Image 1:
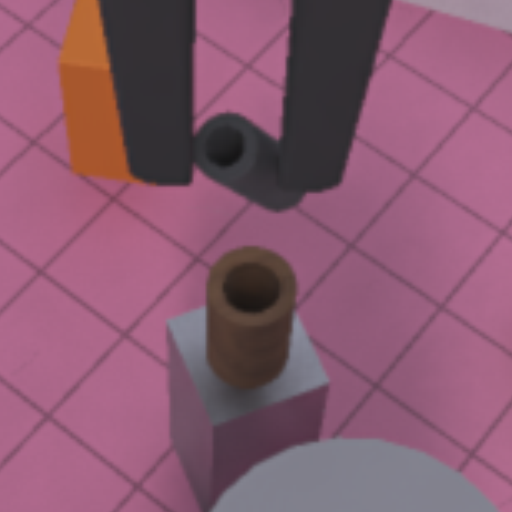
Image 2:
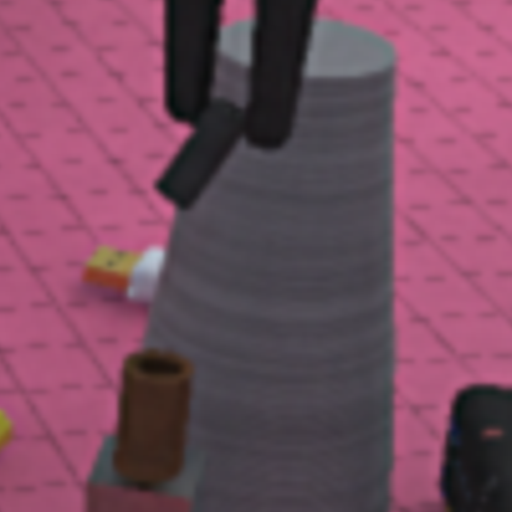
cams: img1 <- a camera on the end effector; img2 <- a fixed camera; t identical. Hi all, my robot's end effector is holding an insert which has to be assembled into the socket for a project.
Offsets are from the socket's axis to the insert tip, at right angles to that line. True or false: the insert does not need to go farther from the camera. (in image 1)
False
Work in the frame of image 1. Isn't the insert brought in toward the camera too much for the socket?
Yes
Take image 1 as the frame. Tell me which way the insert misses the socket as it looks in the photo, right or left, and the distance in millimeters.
Right, 2.2 millimeters
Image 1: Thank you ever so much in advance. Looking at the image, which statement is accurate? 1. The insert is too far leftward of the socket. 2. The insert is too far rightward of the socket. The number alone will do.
2
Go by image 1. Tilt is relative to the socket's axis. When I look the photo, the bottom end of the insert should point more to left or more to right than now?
left
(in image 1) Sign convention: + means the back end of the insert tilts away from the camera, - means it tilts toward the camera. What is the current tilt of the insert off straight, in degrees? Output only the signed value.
-23
